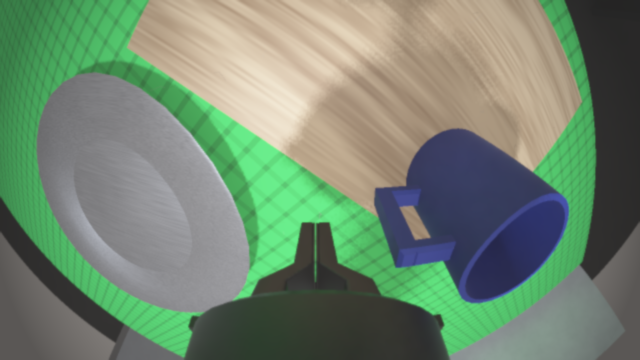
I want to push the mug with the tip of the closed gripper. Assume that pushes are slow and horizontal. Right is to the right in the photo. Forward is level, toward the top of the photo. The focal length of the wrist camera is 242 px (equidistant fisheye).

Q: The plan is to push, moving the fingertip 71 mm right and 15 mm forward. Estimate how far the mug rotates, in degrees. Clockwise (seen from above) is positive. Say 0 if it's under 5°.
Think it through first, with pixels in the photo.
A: The push goes from [315, 240] to [452, 212].
In the photo, it goes mostly right.
The center of mass is at [468, 204]. Projected to the push's height, it's at [480, 218].
The push's line passes above the center of mass.
Pushing right, above the center of mass, turns it clockwise.
Answer: 7

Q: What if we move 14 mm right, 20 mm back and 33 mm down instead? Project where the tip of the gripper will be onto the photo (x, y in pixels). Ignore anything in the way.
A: [337, 228]

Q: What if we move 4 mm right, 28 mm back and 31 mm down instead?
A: [322, 240]
